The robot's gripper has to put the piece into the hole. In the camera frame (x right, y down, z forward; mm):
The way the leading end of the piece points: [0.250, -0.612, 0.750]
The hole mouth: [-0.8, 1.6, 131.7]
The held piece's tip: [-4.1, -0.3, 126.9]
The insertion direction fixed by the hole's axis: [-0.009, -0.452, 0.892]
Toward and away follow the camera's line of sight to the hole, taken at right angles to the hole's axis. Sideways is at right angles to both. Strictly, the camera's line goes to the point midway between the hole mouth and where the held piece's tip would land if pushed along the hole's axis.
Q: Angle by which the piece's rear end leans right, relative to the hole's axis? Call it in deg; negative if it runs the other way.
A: -15
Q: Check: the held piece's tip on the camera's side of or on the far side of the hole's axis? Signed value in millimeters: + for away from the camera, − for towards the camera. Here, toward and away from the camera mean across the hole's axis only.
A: -3.8
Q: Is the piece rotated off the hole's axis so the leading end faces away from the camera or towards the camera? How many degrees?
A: towards, 13°
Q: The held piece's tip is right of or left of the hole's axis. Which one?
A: left
